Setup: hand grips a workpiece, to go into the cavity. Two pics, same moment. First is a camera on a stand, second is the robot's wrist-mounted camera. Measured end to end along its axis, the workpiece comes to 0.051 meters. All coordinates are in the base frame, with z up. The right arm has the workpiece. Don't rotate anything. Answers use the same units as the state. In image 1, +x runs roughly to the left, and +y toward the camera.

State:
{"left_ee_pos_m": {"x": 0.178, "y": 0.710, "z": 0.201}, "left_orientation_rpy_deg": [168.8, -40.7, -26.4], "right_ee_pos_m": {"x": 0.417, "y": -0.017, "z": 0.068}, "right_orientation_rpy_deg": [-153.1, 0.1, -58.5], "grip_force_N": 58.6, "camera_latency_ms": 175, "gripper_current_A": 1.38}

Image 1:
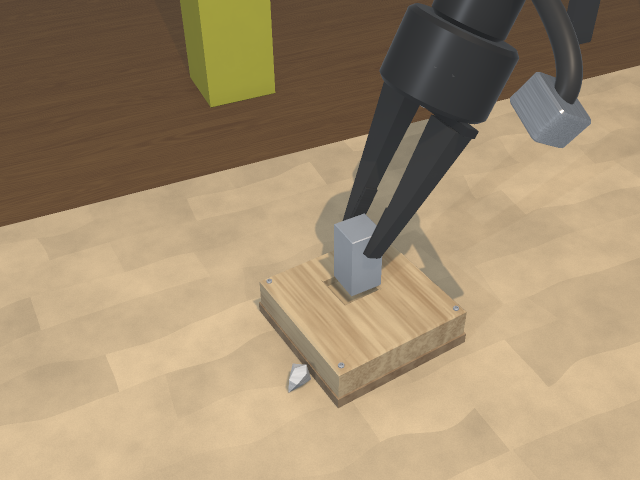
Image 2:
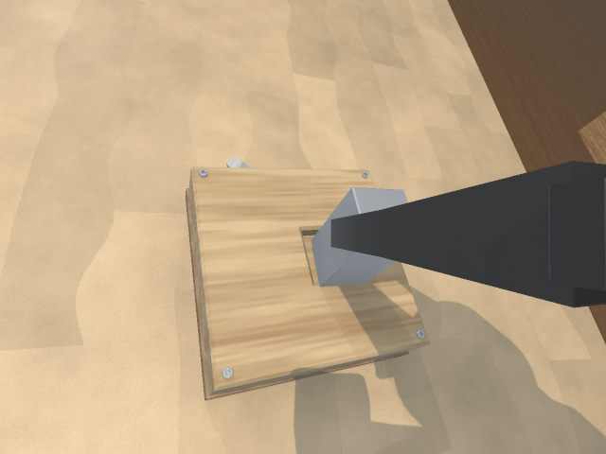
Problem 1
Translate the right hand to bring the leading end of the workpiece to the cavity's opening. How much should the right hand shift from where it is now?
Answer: {"x": 0.005, "y": 0.003, "z": 0.000}

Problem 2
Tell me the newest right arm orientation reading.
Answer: [-153.1, 0.1, -58.5]
